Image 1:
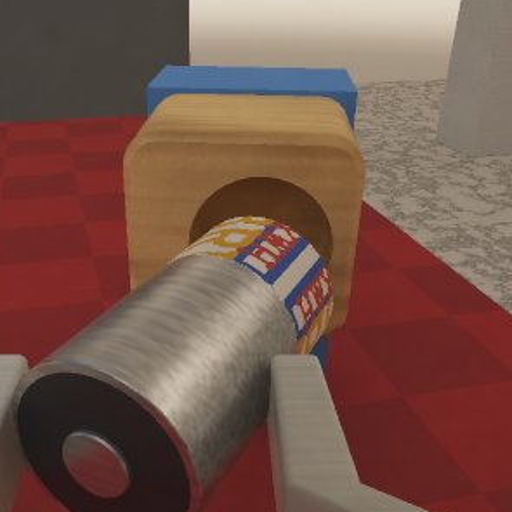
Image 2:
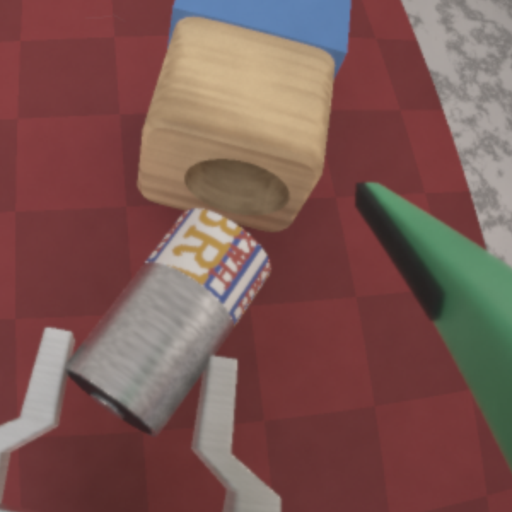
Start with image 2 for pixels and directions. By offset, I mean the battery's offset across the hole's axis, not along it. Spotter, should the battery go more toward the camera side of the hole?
Yes
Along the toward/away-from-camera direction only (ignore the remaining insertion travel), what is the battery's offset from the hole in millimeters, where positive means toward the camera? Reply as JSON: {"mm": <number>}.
{"mm": -1.4}
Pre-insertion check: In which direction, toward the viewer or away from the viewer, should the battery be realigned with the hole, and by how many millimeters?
Toward the viewer, 1.4 mm
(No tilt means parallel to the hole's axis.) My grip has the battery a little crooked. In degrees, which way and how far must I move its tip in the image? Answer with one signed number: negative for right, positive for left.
21°
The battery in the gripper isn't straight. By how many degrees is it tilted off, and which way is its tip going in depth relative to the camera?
2°, tip away from the camera
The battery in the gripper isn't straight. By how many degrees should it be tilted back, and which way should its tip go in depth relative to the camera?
2°, tip toward the camera
